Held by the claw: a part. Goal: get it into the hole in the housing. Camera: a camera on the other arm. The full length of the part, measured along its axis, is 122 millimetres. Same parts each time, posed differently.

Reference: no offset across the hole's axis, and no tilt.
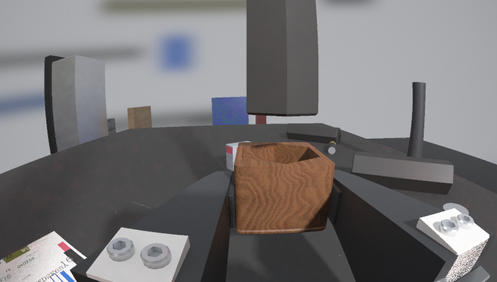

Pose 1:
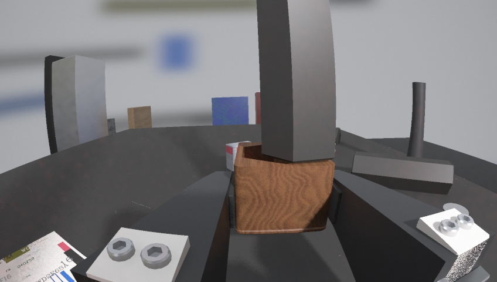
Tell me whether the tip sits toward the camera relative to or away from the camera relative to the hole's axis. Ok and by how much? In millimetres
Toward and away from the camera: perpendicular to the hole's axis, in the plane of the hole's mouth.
toward, 5.1 mm
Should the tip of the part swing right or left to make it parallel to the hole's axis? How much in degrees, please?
left, 2 degrees
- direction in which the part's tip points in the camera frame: [0.03, 0.98, 0.18]

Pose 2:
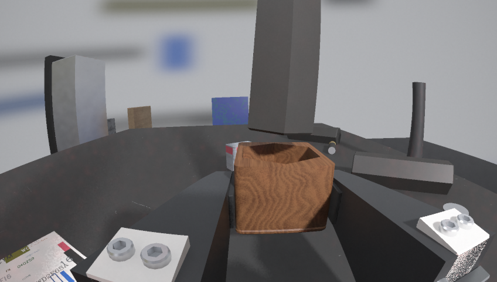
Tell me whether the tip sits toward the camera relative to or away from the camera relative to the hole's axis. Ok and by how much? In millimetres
away, 9.0 mm
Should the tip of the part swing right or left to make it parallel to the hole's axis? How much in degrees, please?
right, 4 degrees
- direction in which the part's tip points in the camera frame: [-0.08, 0.98, 0.19]

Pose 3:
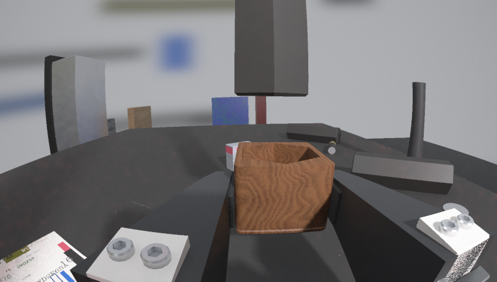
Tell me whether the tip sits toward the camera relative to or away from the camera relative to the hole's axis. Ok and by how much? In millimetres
toward, 1.4 mm
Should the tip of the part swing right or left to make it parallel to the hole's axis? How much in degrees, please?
0 degrees
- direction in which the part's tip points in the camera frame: [0.00, 0.98, 0.19]

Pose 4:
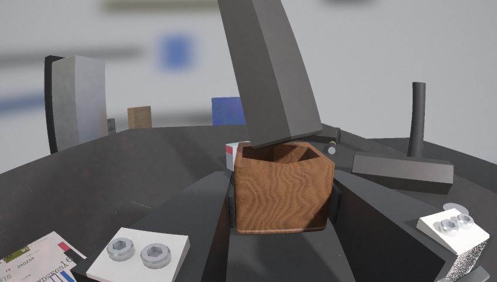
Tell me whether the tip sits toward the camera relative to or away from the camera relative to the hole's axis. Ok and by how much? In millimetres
toward, 4.4 mm
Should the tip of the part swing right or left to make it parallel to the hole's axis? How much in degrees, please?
left, 15 degrees
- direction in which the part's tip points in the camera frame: [0.22, 0.97, -0.07]

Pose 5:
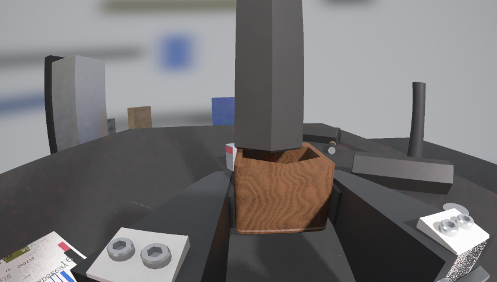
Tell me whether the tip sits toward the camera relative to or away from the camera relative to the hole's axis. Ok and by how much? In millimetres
away, 4.2 mm
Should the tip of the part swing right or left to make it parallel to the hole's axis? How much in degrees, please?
0 degrees
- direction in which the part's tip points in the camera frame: [-0.01, 0.99, 0.16]

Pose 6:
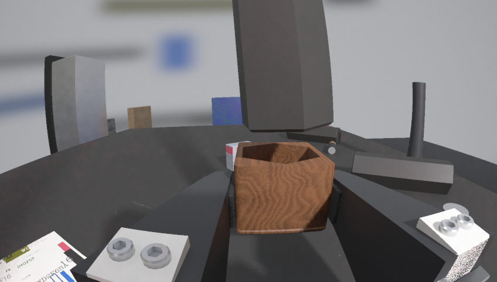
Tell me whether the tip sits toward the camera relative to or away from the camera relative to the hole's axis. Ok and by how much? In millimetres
toward, 20.9 mm
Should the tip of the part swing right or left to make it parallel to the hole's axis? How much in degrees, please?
left, 5 degrees
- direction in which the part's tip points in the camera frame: [0.08, 0.97, 0.21]

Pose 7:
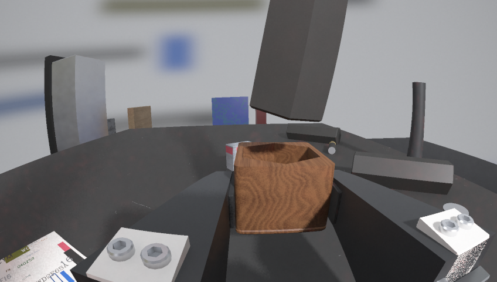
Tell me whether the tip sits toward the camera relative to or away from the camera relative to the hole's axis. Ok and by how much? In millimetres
toward, 3.0 mm
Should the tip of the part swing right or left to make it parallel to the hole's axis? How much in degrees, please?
right, 12 degrees
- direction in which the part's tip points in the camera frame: [-0.18, 0.92, 0.35]
